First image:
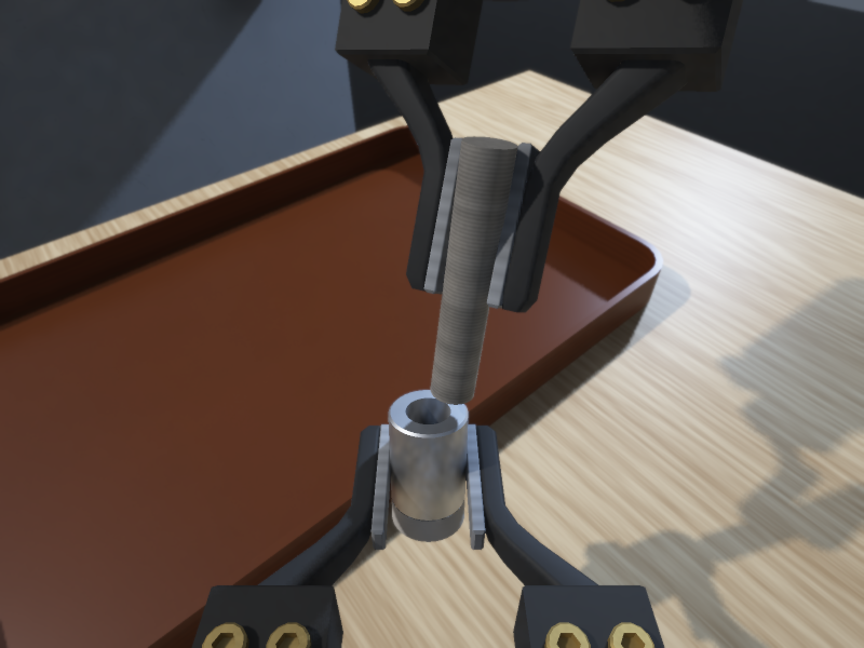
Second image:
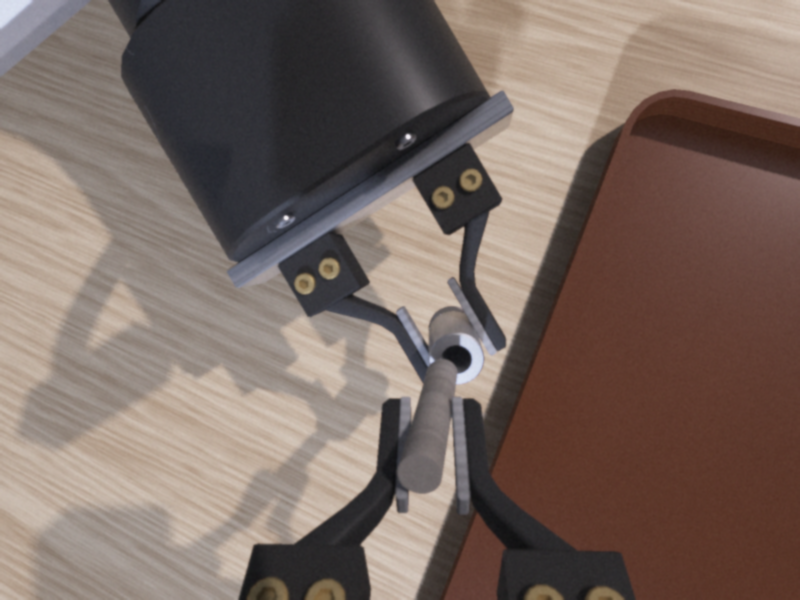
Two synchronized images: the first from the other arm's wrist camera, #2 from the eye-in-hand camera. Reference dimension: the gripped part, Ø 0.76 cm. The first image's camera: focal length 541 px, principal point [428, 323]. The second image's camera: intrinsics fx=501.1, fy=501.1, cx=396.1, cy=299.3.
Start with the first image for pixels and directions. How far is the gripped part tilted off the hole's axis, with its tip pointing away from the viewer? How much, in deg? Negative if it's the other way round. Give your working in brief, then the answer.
If it were straight, the gripped part would be seen about 57° from end-on
It's seen about 54° from end-on
Its rear end leans 57 - 54 = 3° toward the viewer, so its tip points away from the viewer
So: 3
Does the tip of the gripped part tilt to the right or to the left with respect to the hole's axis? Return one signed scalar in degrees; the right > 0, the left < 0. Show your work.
Tip at [452, 390]
30 mm back along its center line: [477, 224]
If it were straight, that would be at [456, 219]
The difference has a component of 20.7 px to the right
At about 6.86 px/mm, that's 20.7 / 6.86 = 3.0 mm
Its rear end leans asin(3.0 / 30) = 6° that way, so its tip points to the left
So: -6
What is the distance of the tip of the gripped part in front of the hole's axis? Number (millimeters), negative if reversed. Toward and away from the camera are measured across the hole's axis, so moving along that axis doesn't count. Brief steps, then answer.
The first image: tip at [452, 390], hole at [428, 410]
The second image: tip at [442, 373], hole at [456, 359]
Let g be the gap along the axis, d the offset away from the first image's camera, and s the offset to the right in the first image
s ≈ 4.1 mm
In the first image it looks 3.4 mm out along the axis: 0.82 g + 0.58 d - 0.02 s = 3.4
In the second image it looks 2.9 mm out along the axis: 0.39 g + 0.86 d + 0.34 s = 2.9
Solving: g = 4.4 mm, d = -0.3 mm
So: 0.3
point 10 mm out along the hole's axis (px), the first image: [428, 361]
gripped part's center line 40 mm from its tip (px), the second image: [420, 469]
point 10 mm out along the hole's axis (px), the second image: [458, 376]
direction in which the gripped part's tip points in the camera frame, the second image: [0.18, -0.27, 0.95]
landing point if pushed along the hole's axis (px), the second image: [441, 366]
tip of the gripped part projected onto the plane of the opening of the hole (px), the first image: [451, 411]
